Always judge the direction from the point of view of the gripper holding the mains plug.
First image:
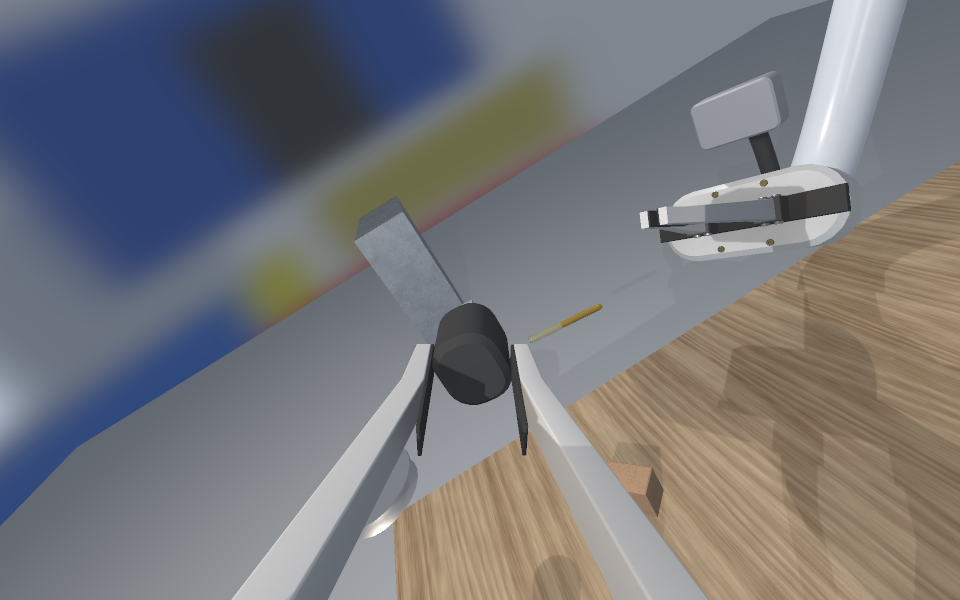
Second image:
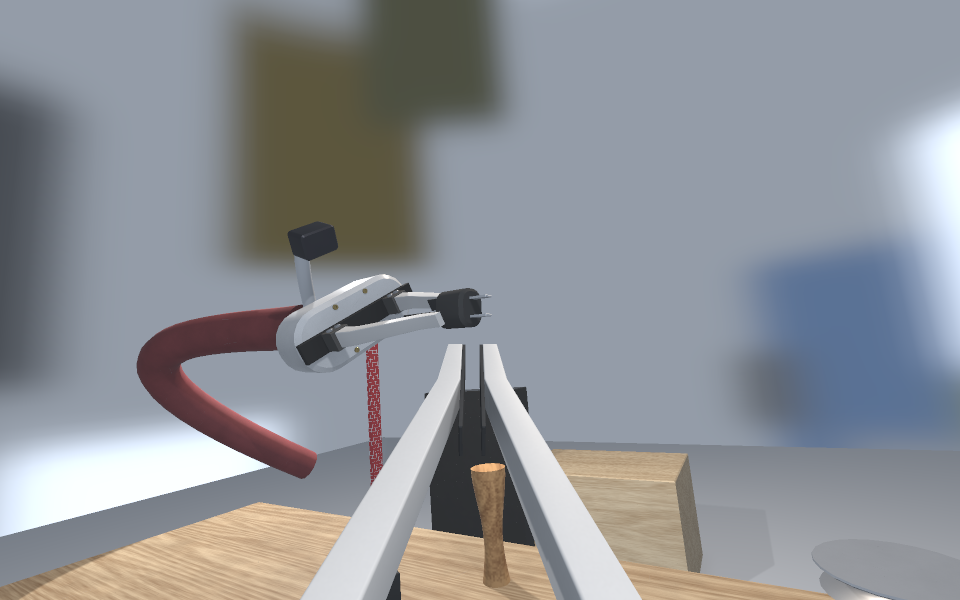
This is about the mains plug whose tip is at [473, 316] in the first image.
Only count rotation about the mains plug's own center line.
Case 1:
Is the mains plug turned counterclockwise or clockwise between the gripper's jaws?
counterclockwise
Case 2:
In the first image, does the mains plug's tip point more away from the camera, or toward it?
away
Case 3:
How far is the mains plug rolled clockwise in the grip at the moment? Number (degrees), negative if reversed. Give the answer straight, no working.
-29
